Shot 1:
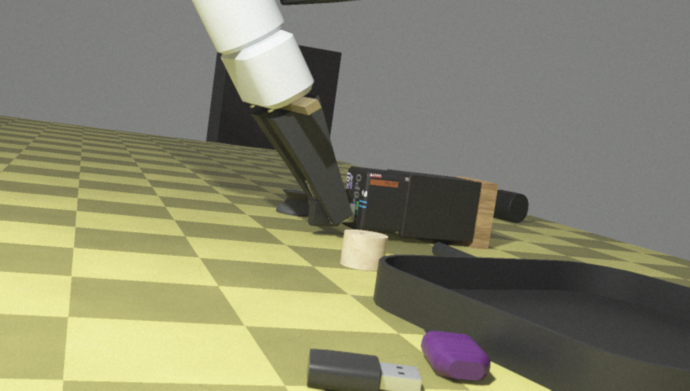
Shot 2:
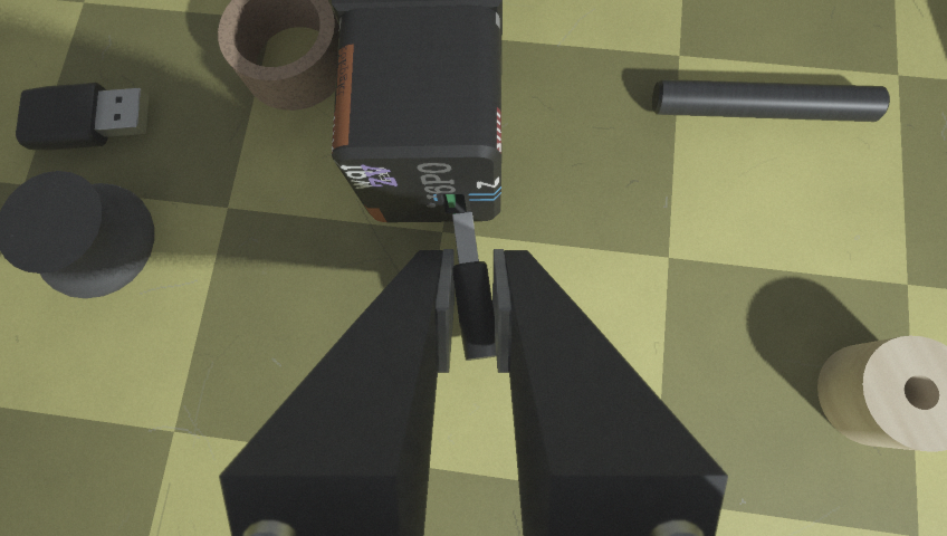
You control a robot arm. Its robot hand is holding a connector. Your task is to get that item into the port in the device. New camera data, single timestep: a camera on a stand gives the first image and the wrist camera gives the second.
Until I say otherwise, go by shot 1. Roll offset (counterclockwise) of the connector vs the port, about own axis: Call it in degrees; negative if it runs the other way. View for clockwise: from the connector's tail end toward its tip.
-2
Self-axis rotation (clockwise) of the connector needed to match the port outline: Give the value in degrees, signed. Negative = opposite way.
-2
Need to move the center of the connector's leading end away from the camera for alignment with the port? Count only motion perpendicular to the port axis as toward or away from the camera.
yes
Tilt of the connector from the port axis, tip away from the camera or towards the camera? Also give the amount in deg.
away, 7 deg
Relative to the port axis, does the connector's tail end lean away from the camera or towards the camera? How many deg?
towards, 7 deg
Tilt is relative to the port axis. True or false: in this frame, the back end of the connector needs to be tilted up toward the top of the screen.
True
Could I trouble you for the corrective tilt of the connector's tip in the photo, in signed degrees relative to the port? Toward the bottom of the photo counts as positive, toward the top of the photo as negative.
+5°
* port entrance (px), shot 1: (356,208)
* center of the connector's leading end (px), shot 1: (353,212)
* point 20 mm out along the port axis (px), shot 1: (329,206)
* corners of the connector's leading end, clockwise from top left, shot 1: (352,203), (355,204), (353,221), (350,220)
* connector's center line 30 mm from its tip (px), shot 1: (315,212)
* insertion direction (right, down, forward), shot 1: [0.89, 0.09, 0.44]
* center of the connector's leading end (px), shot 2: (462,219)
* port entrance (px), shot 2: (454,204)
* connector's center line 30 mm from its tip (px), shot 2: (480,346)
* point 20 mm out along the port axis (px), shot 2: (453,288)
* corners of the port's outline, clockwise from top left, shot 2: (440,194), (464,194), (466,212), (445,213)
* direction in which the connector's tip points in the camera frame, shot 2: [-0.14, -0.98, 0.18]
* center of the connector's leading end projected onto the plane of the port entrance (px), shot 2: (462,208)
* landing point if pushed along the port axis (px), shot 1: (356,212)
